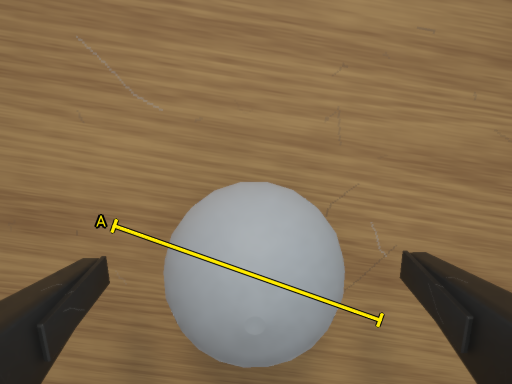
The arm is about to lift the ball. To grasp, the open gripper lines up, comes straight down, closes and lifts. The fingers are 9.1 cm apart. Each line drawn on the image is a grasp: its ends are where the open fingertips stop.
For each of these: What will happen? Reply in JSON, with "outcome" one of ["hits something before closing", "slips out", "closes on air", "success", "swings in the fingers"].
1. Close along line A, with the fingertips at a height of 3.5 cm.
{"outcome": "success"}
